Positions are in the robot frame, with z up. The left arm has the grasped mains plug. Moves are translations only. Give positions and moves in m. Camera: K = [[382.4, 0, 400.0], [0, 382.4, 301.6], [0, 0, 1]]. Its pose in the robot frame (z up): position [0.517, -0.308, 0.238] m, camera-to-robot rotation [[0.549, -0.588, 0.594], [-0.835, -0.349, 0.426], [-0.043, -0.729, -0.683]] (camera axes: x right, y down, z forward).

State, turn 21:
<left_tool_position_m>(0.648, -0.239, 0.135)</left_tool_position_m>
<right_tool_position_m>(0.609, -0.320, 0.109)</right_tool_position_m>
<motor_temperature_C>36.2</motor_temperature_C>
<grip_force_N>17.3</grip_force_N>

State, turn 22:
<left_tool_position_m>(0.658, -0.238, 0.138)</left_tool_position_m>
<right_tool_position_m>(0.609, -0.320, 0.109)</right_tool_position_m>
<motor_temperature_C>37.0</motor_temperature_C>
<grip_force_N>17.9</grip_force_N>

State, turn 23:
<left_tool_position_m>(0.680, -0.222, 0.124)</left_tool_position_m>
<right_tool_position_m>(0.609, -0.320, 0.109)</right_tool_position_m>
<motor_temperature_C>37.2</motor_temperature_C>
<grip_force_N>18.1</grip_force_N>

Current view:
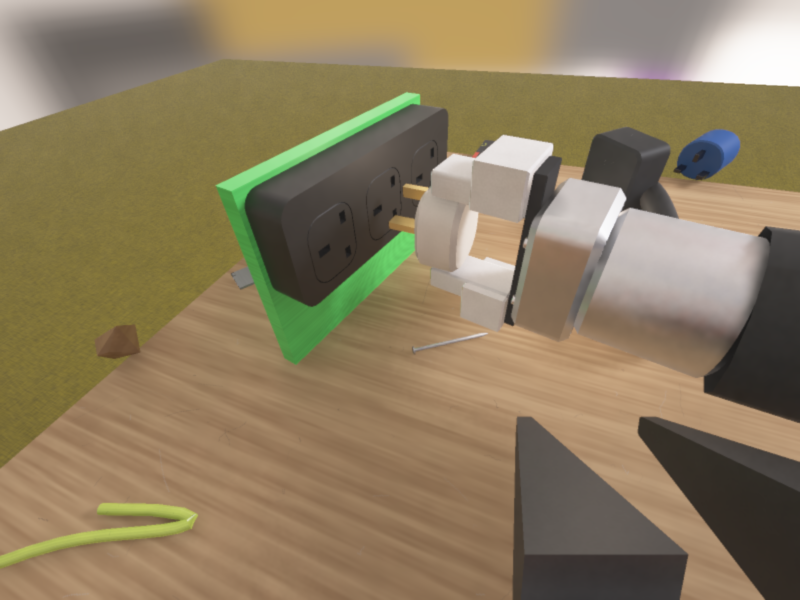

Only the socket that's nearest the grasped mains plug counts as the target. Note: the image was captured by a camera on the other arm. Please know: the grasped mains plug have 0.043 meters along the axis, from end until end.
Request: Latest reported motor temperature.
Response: 37.2 C
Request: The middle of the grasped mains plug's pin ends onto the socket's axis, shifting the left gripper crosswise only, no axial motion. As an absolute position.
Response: (0.686, -0.222, 0.124)
